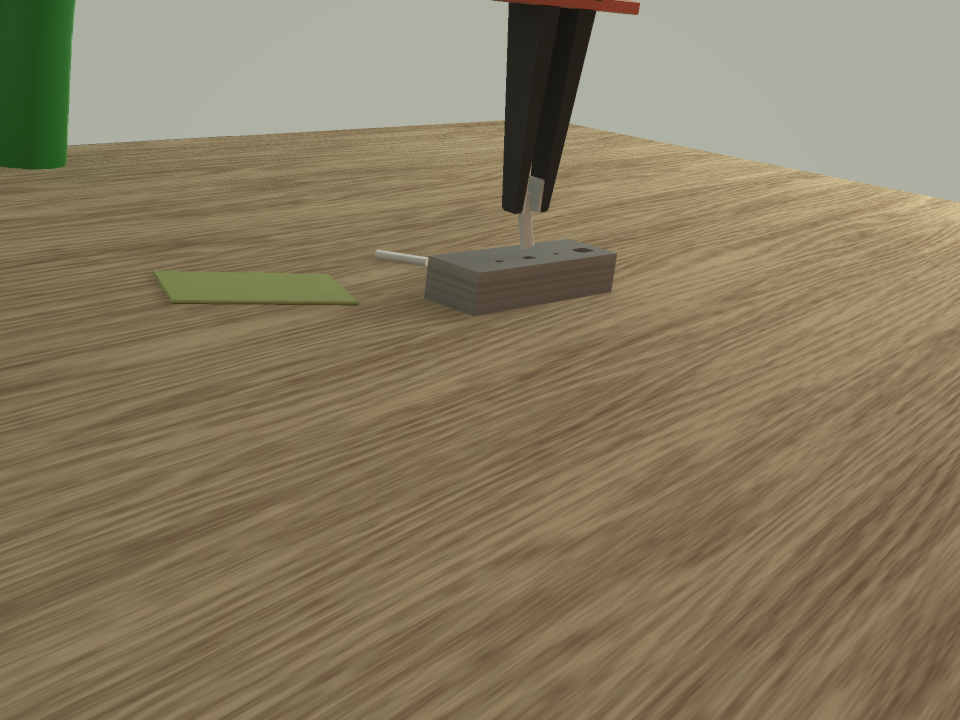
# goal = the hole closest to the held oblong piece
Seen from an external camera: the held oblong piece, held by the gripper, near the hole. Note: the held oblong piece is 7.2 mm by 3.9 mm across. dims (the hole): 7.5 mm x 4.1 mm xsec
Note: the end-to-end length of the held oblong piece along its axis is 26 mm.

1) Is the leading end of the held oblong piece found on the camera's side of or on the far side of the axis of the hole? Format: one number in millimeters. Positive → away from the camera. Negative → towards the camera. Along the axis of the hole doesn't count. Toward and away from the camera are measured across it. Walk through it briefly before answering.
Tip at (527, 247), hole at (528, 257)
Gap along the axis ≈ 4.6 mm
Pushed straight in, it lands at (526, 256)
Its miss has a component of 0.5 px away from the camera
Scale that way ≈ 0.47 px/mm
Offset = 0.5 / 0.47 = 1.1 mm
Final answer: 1.1
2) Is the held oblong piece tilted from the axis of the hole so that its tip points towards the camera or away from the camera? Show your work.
If it were straight, the held oblong piece would be seen about 78° from end-on
It's seen about 70° from end-on
Its rear end leans 78 - 70 = 8° towards the camera, so its tip points away from the camera
Final answer: away
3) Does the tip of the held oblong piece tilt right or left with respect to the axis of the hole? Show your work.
Tip at (527, 247)
10 mm back along its center line: (525, 226)
If it were straight, that would be at (530, 226)
The difference has a component of 4.5 px left
At about 2.15 px/mm, that's 4.5 / 2.15 = 2.1 mm
Its rear end leans asin(2.1 / 10) = 12° that way, so its tip points right
Final answer: right
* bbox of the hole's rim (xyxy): [521, 256, 535, 258]
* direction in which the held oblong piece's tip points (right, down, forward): [0.10, 0.91, 0.41]
